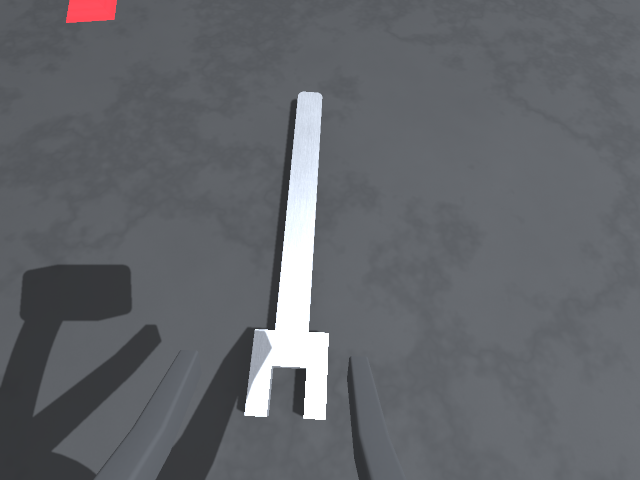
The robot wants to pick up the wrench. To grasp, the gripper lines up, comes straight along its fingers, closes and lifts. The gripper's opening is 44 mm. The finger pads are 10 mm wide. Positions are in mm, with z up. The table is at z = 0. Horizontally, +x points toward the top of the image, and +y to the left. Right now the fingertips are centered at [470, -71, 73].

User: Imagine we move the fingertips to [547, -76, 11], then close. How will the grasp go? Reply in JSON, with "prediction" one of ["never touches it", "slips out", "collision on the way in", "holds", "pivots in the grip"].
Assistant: {"prediction": "holds"}

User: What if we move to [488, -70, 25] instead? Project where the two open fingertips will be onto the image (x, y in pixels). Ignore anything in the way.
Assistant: [233, 331] and [331, 335]

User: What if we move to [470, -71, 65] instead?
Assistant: [207, 365] and [345, 370]

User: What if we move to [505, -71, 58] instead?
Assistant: [224, 269] and [340, 274]

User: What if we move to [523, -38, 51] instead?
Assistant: [151, 232] and [257, 237]
